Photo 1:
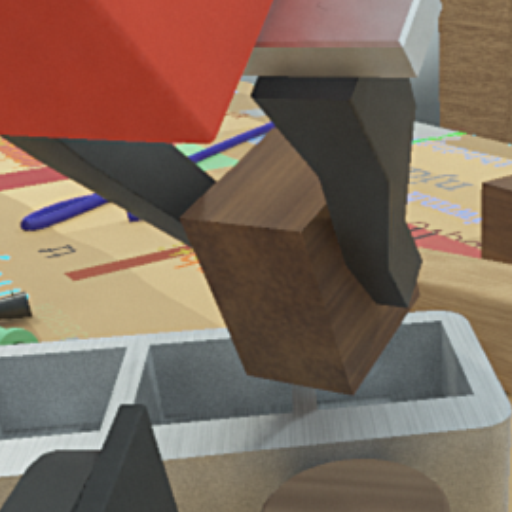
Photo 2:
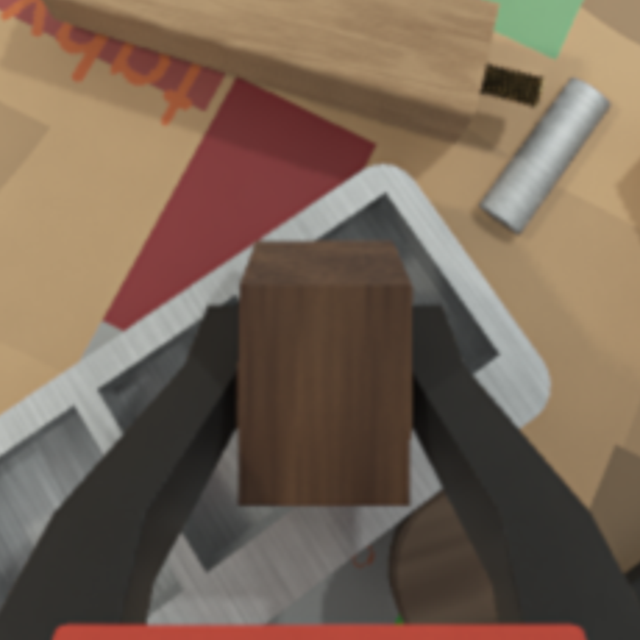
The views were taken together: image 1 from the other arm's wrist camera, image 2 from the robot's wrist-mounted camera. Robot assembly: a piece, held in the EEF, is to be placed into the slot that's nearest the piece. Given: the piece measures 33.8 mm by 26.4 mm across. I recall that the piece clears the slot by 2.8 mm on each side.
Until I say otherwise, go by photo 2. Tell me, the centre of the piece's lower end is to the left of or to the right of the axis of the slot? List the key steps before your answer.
Leading end at [323, 327], slot at [377, 317]
Gap along the axis ≈ 5.4 mm
Pushed straight in, it lands at [322, 328]
Its miss has a component of 55.0 px to the left
Scale that way ≈ 5.02 px/mm
Offset = 55.0 / 5.02 = 11.0 mm
=> Left

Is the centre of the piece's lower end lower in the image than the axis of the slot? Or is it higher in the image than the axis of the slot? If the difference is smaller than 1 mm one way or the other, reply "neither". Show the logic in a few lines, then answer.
Leading end at [323, 327], slot at [377, 317]
Gap along the axis ≈ 5.4 mm
Pushed straight in, it lands at [322, 328]
Its miss has a component of 11.7 px toward the bottom of the picture
Scale that way ≈ 5.17 px/mm
Offset = 11.7 / 5.17 = 2.3 mm
=> Lower

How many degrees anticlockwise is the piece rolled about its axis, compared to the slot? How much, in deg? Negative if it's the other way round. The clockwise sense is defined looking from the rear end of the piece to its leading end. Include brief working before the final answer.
Across its leading end, its midline runs from [255, 327] to [391, 328]
Matched to the slot, that would run from [267, 366] to [380, 289]
So it's rolled about 35° clockwise
=> -35

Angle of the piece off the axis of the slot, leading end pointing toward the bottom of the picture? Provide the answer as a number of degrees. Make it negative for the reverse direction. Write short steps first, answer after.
Leading end at [323, 327]
30 mm back along its center line: [324, 376]
If it were straight, that would be at [329, 320]
The difference has a component of 56.2 px toward the bottom of the picture
At about 6.38 px/mm, that's 56.2 / 6.38 = 8.8 mm
Its rear end leans asin(8.8 / 30) = 17° that way, so its leading end points toward the top of the picture
=> -17

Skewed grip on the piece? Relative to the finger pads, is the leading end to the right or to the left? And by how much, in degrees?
Left, 1°

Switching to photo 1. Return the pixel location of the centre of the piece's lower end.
[335, 334]

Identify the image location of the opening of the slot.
[385, 360]

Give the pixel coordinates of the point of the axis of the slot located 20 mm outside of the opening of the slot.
[381, 274]

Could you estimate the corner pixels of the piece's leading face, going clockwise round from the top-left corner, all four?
[321, 282], [420, 295], [353, 396], [246, 375]

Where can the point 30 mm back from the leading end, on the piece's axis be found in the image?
[298, 216]

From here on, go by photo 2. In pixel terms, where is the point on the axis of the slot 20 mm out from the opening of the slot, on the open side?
[387, 311]

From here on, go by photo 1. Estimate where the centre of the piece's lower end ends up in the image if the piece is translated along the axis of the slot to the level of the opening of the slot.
[337, 356]
